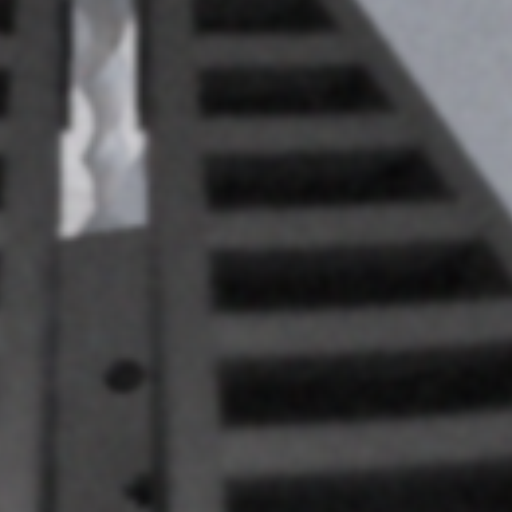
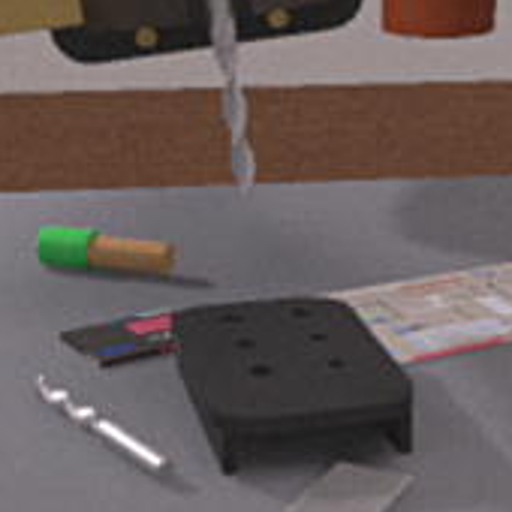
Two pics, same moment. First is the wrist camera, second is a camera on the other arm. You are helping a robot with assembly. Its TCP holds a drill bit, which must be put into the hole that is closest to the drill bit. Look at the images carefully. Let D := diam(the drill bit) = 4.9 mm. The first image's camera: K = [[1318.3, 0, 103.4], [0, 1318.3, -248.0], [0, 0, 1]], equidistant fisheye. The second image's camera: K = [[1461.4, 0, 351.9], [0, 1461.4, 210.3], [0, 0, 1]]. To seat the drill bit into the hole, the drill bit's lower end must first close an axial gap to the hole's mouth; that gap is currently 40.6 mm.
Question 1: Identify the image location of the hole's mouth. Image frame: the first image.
x=123, y=375

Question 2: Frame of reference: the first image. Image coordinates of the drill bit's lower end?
x=103, y=193

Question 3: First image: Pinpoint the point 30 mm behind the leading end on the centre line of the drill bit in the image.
x=103, y=6

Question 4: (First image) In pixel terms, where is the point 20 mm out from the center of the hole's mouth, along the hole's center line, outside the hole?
x=104, y=294

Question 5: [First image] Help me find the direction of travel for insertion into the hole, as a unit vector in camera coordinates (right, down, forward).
[0.12, 0.83, 0.55]

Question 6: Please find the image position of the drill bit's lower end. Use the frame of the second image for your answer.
x=247, y=192

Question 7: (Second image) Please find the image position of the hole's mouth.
x=261, y=371

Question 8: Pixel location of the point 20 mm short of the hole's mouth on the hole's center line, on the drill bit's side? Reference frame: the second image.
x=260, y=285

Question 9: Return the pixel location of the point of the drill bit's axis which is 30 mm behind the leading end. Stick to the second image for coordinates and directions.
x=226, y=53

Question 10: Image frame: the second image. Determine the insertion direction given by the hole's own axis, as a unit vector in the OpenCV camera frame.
[0.00, 0.96, 0.28]

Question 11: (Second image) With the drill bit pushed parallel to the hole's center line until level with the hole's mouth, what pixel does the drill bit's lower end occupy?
x=249, y=370

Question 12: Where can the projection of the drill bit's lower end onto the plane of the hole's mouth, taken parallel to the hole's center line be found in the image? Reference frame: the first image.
x=143, y=377

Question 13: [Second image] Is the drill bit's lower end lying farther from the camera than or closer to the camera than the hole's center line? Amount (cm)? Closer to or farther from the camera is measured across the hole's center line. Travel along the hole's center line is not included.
Farther, 0.03 cm

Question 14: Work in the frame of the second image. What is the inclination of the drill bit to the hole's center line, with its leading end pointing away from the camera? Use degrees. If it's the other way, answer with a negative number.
-3

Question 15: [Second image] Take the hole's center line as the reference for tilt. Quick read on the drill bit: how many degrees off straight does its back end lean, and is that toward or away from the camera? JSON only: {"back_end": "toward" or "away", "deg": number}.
{"back_end": "away", "deg": 3}

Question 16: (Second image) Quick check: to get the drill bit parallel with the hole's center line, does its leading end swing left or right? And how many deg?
Left, 7°

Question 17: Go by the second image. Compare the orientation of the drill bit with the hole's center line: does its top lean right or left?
Left

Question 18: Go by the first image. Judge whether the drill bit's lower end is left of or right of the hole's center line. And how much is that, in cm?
Right, 0.24 cm

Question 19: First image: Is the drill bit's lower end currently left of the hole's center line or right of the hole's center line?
Right
